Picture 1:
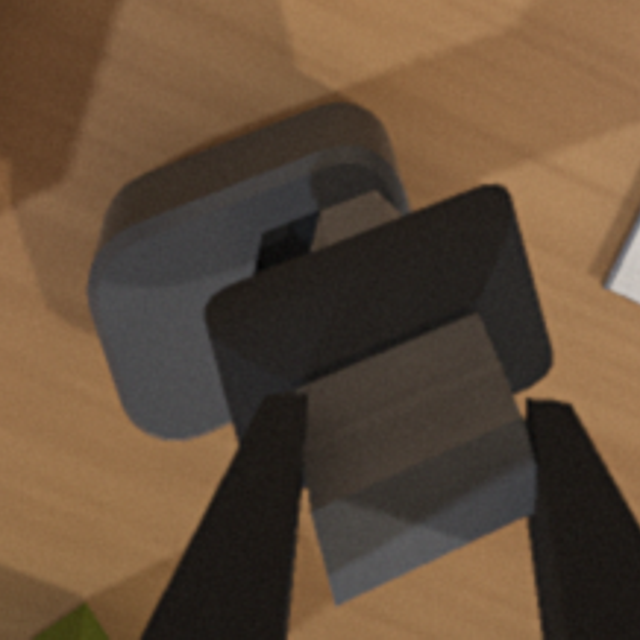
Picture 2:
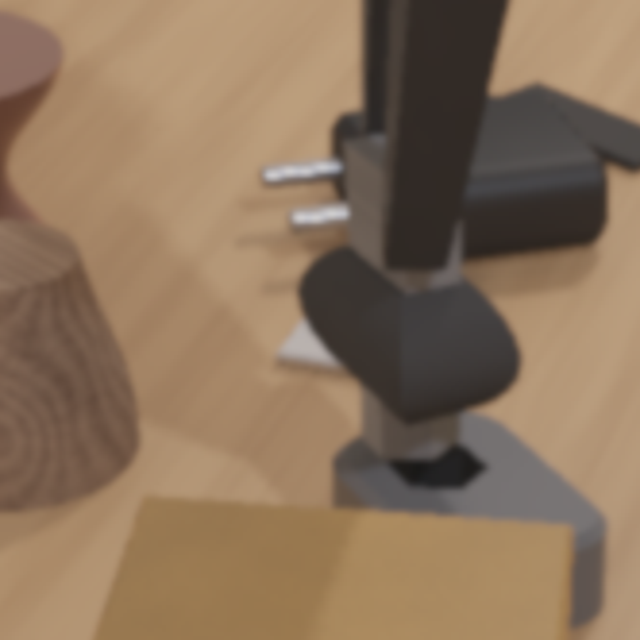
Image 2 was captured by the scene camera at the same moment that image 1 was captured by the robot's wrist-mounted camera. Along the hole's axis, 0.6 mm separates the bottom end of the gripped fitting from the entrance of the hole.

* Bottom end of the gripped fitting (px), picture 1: [360, 245]
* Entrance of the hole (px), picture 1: [305, 268]
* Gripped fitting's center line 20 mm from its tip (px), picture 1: [385, 338]
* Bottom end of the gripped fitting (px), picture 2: [411, 440]
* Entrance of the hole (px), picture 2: [437, 466]
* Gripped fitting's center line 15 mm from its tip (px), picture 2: [407, 349]
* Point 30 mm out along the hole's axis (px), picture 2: [441, 283]
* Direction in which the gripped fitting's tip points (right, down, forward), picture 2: [0.05, 0.93, 0.36]
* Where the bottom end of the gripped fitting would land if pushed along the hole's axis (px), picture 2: [411, 443]
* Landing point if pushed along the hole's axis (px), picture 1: [359, 242]

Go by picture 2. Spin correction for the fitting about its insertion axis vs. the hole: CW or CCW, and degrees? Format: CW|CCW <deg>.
CCW 2.6

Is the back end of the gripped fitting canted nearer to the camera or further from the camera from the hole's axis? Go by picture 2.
Further

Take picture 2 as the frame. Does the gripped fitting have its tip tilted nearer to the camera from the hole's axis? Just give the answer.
Yes

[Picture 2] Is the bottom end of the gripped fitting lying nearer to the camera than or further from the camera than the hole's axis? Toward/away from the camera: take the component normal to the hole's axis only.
Further

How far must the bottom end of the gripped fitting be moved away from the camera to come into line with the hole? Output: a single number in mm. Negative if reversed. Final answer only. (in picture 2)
-6.3
